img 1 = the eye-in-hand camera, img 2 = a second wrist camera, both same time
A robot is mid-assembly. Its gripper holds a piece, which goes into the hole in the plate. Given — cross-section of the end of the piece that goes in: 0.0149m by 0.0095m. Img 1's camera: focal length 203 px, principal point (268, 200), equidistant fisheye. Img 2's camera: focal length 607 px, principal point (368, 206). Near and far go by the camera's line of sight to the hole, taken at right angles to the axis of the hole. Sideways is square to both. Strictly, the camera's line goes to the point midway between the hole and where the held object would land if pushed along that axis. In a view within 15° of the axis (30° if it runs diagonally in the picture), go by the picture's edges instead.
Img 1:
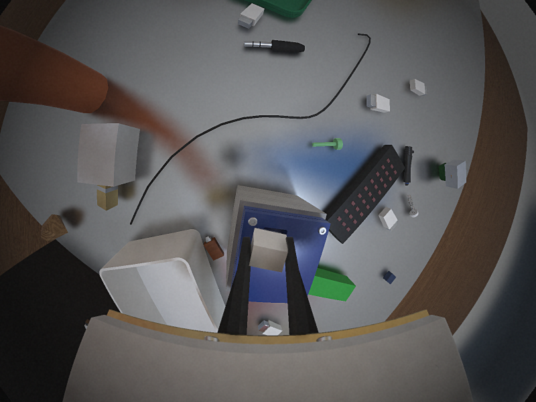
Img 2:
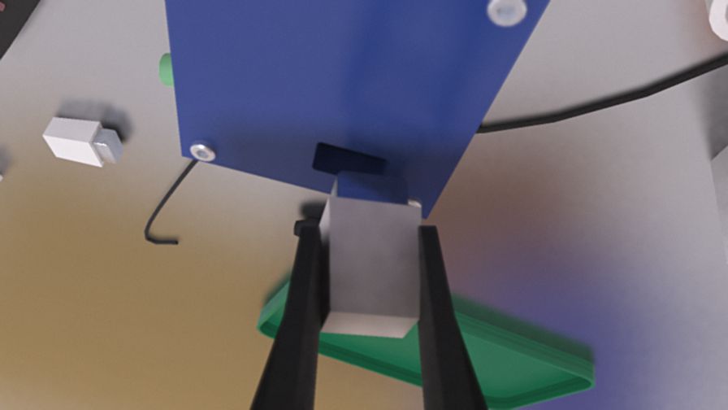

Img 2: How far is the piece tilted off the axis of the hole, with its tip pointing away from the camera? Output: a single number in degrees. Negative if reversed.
-1

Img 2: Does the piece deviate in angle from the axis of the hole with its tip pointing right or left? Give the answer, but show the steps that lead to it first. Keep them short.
Tip at (368, 185)
30 mm back along its center line: (368, 321)
If it were straight, that would be at (341, 316)
The difference has a component of 28.1 px right
At about 5.34 px/mm, that's 28.1 / 5.34 = 5.3 mm
Its back end leans asin(5.3 / 30) = 10° that way, so its tip points left
=> left

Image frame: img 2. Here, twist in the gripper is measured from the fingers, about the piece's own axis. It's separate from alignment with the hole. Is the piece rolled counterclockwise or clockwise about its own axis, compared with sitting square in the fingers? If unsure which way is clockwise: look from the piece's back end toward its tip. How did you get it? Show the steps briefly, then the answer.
Across its tip, its midline runs from (335, 181) to (400, 189)
Square in the fingers, that would run from (335, 185) to (401, 185)
So it's rolled about 13° clockwise
=> clockwise

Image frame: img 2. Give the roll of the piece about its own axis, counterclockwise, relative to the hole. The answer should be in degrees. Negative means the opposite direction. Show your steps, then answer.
Across its tip, its midline runs from (335, 181) to (400, 189)
Matched to the hole, that would run from (335, 182) to (400, 189)
So it's rolled about 2° clockwise
=> -2

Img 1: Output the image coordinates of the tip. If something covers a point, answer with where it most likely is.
(268, 237)

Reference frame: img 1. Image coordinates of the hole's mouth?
(274, 236)

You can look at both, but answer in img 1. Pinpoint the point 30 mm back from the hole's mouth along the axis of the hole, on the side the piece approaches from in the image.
(286, 258)

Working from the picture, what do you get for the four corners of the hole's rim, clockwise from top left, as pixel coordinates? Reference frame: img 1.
(263, 227), (287, 230), (284, 244), (260, 242)

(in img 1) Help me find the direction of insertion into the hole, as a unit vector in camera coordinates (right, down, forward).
[-0.17, -0.21, 0.96]

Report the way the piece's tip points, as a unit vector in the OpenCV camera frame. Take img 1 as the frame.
[0.00, -0.17, 0.99]

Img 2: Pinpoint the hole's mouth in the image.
(349, 164)

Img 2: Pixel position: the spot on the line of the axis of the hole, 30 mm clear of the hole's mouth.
(320, 290)

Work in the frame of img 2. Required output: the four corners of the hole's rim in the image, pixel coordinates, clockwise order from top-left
(317, 140), (390, 160), (380, 187), (311, 169)

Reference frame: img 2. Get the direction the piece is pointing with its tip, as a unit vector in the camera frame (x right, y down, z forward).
[0.00, -0.86, 0.51]

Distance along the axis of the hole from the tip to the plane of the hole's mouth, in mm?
3.8 mm

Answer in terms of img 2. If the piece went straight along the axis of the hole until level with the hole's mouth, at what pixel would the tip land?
(371, 171)

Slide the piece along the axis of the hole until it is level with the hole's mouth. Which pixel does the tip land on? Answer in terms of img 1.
(267, 234)

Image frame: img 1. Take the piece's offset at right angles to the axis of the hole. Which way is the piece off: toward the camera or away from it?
Toward the camera, 3.1 mm.
